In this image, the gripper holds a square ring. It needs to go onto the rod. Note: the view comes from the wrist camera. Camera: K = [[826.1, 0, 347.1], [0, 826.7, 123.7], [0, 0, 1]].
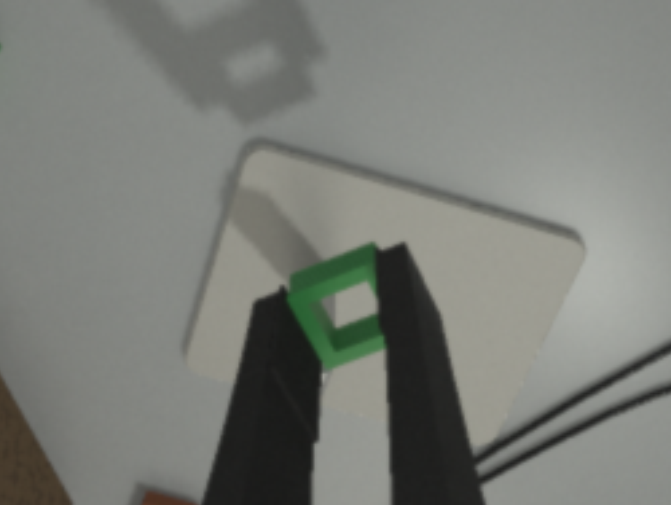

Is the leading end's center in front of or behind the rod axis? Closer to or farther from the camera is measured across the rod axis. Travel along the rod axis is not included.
in front
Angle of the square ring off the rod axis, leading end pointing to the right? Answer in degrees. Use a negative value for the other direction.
0
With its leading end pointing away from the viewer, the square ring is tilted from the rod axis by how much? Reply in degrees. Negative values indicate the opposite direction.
0
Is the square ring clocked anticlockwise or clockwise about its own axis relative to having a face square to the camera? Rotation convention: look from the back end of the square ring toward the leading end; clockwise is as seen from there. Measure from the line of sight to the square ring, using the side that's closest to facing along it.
anticlockwise
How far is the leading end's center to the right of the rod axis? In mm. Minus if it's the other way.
8
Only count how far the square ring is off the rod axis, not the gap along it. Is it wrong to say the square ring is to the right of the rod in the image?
No
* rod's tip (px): (310, 381)
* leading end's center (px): (350, 294)
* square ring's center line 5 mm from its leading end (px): (350, 308)
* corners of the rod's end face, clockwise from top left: (301, 367), (326, 374), (318, 394), (293, 387)
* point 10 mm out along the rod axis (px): (307, 413)
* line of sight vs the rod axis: 39 deg
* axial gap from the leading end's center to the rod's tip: 4 mm
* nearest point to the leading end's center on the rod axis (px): (309, 392)
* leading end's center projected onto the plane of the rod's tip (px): (350, 284)
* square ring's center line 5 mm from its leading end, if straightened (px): (350, 308)
